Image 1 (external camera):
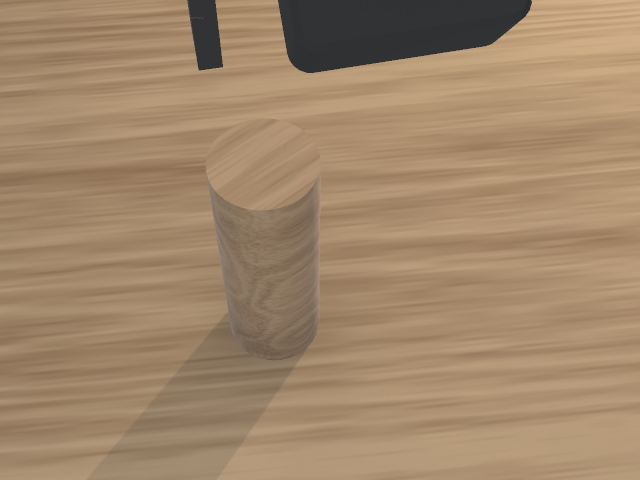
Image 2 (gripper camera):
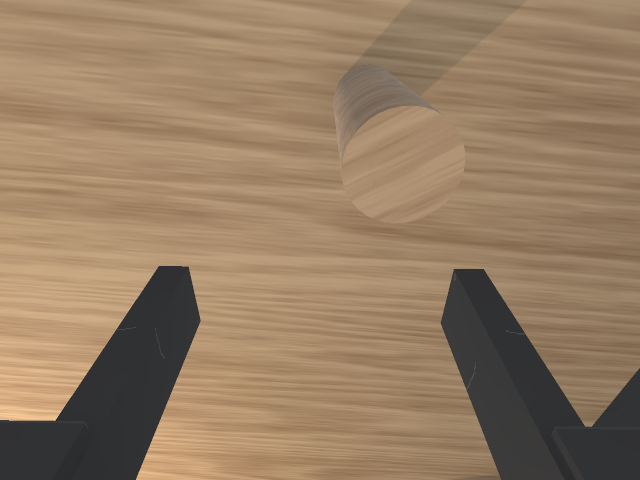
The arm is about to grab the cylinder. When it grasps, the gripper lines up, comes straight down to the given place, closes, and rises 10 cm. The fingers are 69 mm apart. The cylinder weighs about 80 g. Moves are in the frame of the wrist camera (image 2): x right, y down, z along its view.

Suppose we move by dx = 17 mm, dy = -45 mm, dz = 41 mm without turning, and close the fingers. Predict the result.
It's held firmly, and lifts cleanly.
